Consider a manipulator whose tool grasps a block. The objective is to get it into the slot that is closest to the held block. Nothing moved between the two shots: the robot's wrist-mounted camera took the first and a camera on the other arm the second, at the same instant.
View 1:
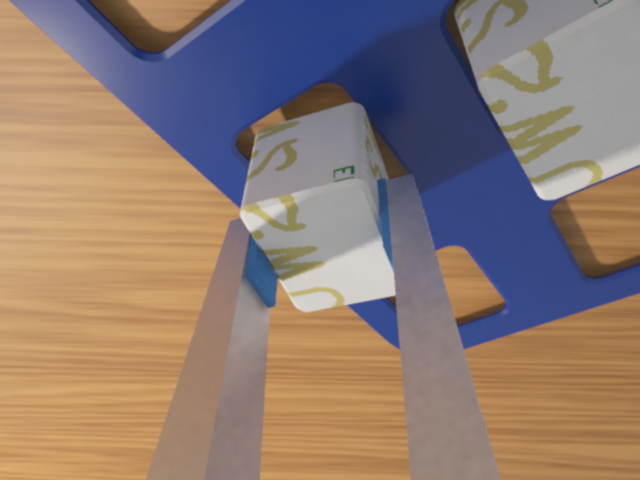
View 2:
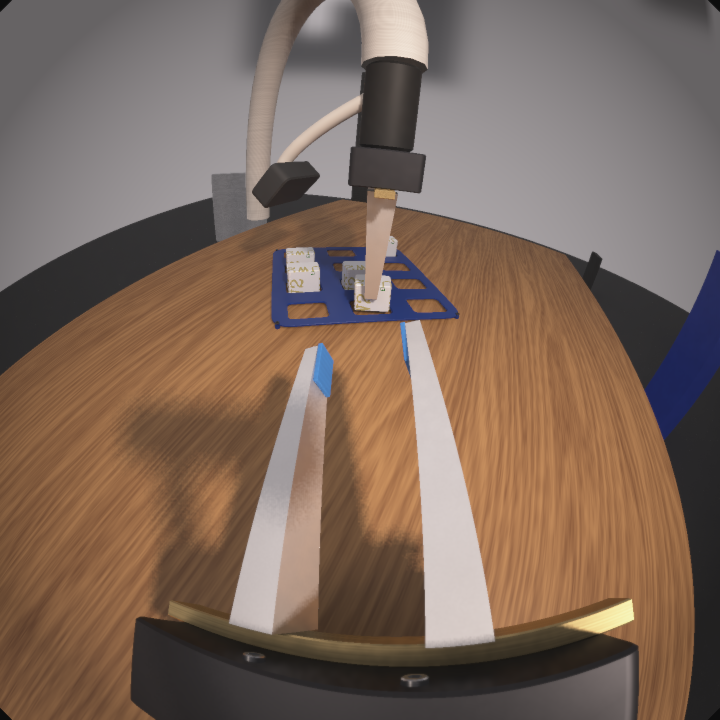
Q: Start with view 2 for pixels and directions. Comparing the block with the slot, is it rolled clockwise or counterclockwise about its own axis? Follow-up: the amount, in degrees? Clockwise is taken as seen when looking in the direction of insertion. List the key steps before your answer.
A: Across its leading end, its midline runs from [355, 304] to [387, 306]
Matched to the slot, that would run from [355, 306] to [386, 304]
So it's rolled about 15° clockwise
Answer: Clockwise, 15°
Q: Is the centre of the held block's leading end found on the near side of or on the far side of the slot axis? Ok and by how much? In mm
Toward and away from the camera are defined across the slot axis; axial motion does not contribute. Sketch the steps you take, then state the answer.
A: View 2: leading end at [371, 305], slot at [370, 306]
View 1: leading end at [330, 172], slot at [326, 167]
Let g be the gap along the axis, d the offset away from view 2's camera, and s the offset to the right in view 2
s ≈ 1.1 mm
In view 2 it looks 1.1 mm out along the axis: 0.88 g + 0.48 d = 1.1
In view 1 it looks 0.9 mm across the axis (right is positive): 0.96 d + 0.29 s = 0.9
Solving: g = 0.9 mm, d = 0.6 mm
Answer: Far side, 0.6 mm
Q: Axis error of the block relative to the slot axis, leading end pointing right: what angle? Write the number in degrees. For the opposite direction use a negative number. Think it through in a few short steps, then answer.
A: Leading end at [371, 305]
10 mm back along its center line: [372, 296]
If it were straight, that would be at [372, 296]
The difference has a component of 0.4 px left
At about 1.0 px/mm, that's 0.4 / 1.0 = 0.4 mm
Its tail end leans asin(0.4 / 10) = 2° that way, so its leading end points right
Answer: +2
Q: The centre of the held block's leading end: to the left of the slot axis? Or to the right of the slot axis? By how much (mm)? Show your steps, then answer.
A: Leading end at [371, 305], slot at [370, 306]
Gap along the axis ≈ 1.0 mm
Pushed straight in, it lands at [371, 306]
Its miss has a component of 1.0 px right
Scale that way ≈ 0.99 px/mm
Offset = 1.0 / 0.99 = 1.0 mm
Answer: Right, 1.0 mm
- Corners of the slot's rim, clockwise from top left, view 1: [226, 142], [333, 76], [419, 190], [321, 236]
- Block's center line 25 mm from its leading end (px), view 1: [327, 245]
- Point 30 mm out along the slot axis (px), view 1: [326, 260]
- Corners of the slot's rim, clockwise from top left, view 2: [348, 300], [384, 298], [393, 312], [354, 314]
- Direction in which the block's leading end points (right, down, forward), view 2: [-0.04, 0.78, 0.63]
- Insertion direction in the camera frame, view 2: [-0.08, 0.78, 0.62]
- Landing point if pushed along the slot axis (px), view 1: [330, 169]
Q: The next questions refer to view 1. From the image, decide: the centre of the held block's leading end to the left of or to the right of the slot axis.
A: Right
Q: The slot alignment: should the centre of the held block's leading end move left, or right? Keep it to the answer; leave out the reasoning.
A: Left
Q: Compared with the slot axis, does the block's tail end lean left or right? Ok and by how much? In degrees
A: Left, 1°
